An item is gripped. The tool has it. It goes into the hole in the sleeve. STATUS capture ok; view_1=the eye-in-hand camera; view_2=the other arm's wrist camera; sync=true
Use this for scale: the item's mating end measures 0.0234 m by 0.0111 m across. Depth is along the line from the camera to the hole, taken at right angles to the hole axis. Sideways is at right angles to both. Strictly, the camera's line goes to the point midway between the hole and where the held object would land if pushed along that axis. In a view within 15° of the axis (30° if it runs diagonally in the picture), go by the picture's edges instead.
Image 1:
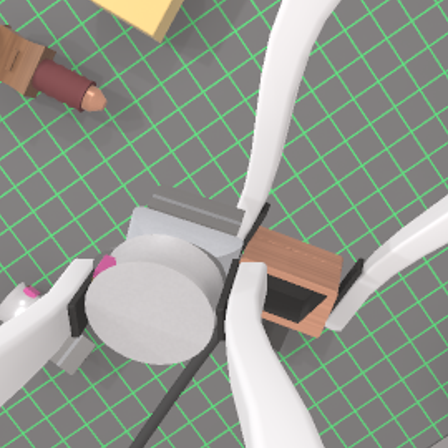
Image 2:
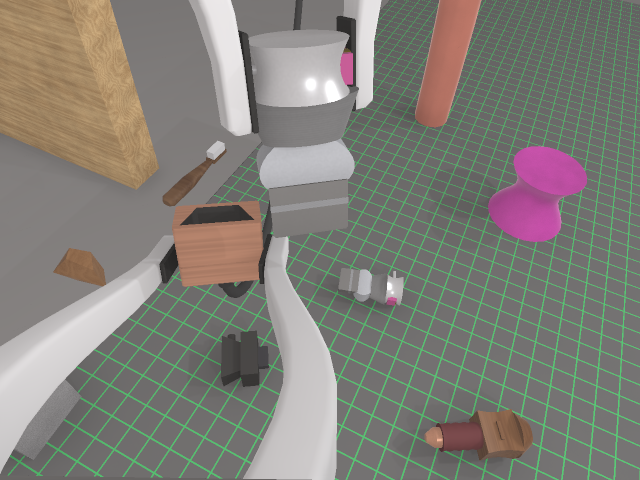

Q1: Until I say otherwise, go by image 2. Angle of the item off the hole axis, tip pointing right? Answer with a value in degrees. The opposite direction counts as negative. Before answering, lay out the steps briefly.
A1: Tip at [308, 224]
50 mm back along its center line: [298, 61]
If it were straight, that would be at [307, 59]
The difference has a component of 9.9 px left
At about 3.8 px/mm, that's 9.9 / 3.8 = 2.6 mm
Its back end leans asin(2.6 / 50) = 3° that way, so its tip points right
Answer: 3

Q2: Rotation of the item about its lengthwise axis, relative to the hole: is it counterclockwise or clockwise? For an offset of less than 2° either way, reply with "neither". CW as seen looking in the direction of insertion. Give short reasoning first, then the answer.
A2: Across its tip, its midline runs from [275, 229] to [341, 220]
Matched to the hole, that would run from [275, 228] to [341, 220]
So it's rolled about 1° counterclockwise
Answer: neither

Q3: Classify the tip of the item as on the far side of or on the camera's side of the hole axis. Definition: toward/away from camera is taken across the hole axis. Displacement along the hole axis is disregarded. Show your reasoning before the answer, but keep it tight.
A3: Image 2: tip at [308, 224], hole at [217, 214]
Image 1: tip at [199, 214], hole at [281, 298]
Let g be the gap along the axis, d the offset away from image 2's camera, and s the offset to the right in image 2
s ≈ 29.6 mm
In image 2 it looks -6.3 mm out along the axis: 0.88 g + 0.46 d - 0.05 s = -6.3
In image 1 it looks -15.2 mm out along the axis: 0.49 g + 0.86 d - 0.09 s = -15.2
Solving: g = 3.1 mm, d = -16.3 mm
Answer: camera's side

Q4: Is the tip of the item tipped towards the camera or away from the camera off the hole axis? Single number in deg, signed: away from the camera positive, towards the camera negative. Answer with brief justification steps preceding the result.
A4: If it were straight, the item would be seen about 60° from end-on
It's seen about 58° from end-on
Its back end leans 60 - 58 = 2° towards the camera, so its tip points away from the camera
Answer: 2

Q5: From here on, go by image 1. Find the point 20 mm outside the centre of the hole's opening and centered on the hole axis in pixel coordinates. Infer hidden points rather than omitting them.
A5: [269, 334]

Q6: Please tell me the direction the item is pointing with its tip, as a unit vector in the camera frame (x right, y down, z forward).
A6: [0.05, -0.43, 0.90]

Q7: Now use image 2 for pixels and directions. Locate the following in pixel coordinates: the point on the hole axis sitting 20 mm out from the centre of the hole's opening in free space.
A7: [211, 159]

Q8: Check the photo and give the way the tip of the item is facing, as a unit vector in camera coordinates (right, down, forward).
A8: [0.03, 0.84, 0.55]

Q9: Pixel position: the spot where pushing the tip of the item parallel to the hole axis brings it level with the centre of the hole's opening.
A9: [308, 232]

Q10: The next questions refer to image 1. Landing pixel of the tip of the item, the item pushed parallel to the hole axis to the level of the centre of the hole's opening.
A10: [201, 210]
